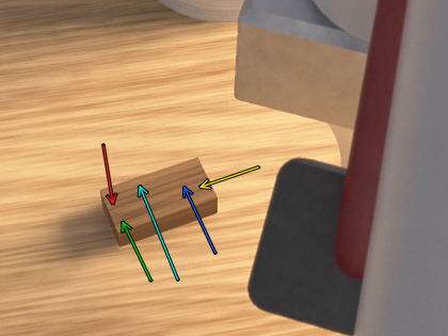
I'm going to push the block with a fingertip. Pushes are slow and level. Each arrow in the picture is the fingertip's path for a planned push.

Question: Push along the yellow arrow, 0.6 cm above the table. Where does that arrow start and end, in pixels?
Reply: From (258, 167) to (200, 186)

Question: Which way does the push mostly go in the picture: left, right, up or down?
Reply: left

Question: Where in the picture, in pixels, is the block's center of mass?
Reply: (159, 201)

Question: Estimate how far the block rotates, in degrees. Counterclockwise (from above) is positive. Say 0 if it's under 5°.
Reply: 0
